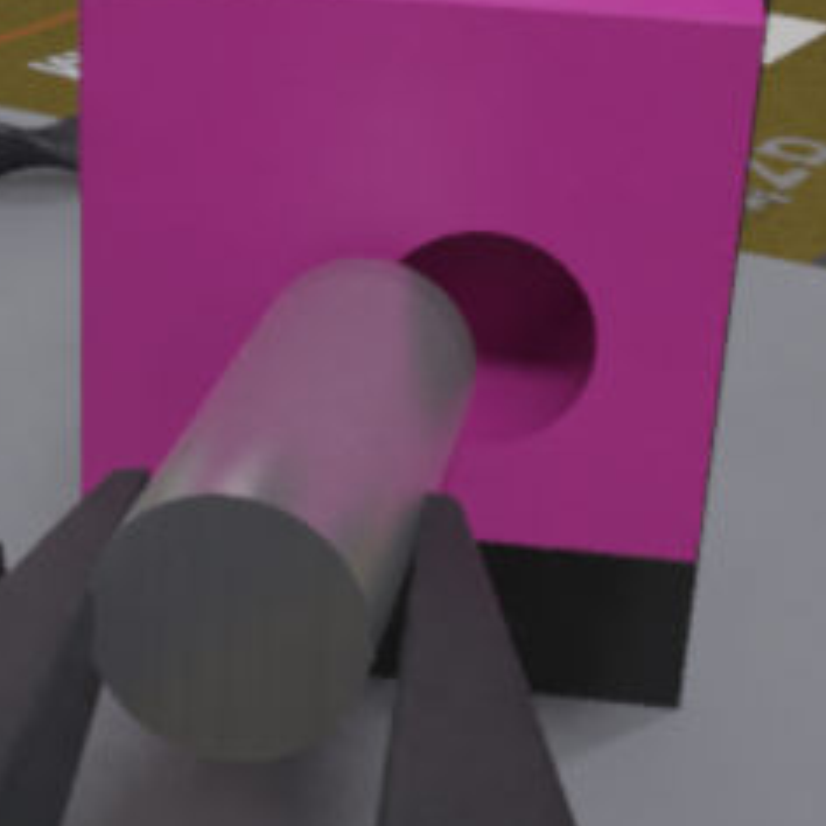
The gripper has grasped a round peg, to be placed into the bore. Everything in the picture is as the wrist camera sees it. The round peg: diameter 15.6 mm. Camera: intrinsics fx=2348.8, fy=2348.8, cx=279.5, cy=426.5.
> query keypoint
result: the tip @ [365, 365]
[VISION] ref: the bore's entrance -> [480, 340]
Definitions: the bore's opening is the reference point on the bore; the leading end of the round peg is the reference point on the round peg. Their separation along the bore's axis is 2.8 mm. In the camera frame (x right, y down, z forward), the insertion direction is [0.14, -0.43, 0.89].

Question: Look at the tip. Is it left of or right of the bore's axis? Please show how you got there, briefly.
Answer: Tip at [365, 365], bore at [480, 340]
Gap along the axis ≈ 2.8 mm
Pushed straight in, it lands at [369, 349]
Its miss has a component of 105.8 px left
Scale that way ≈ 14.15 px/mm
Offset = 105.8 / 14.15 = 7.5 mm
Answer: Left
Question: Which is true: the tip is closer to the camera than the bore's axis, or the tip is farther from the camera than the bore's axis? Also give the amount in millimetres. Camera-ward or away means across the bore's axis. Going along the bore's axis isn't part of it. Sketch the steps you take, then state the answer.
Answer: Tip at [365, 365], bore at [480, 340]
Gap along the axis ≈ 2.8 mm
Pushed straight in, it lands at [369, 349]
Its miss has a component of 33.0 px farther from the camera
Scale that way ≈ 12.94 px/mm
Offset = 33.0 / 12.94 = 2.6 mm
Answer: 2.6 mm farther
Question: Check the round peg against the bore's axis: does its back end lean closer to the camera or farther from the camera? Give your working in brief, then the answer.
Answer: Tip at [365, 365]
30 mm back along its center line: [279, 529]
If it were straight, that would be at [309, 570]
The difference has a component of 31.9 px closer to the camera
At about 14.92 px/mm, that's 31.9 / 14.92 = 2.1 mm
Its back end leans asin(2.1 / 30) = 4° that way, so its tip points farther from the camera
Answer: Closer
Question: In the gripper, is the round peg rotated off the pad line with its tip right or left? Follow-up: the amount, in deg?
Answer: 5° right
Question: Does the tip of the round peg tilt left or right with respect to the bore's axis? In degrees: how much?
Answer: 4° right
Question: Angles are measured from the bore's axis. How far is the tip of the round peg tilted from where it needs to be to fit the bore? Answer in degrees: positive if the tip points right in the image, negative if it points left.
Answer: +4°
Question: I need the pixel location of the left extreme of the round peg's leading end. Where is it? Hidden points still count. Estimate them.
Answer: [258, 338]
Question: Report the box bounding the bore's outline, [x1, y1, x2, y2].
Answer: [365, 231, 597, 444]
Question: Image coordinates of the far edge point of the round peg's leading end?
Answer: [343, 465]
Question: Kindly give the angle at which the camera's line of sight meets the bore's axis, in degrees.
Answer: 23
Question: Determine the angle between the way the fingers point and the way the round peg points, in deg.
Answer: 8
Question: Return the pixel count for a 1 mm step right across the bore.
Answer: 14.2
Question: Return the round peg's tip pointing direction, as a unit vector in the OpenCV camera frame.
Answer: [0.20, -0.34, 0.92]
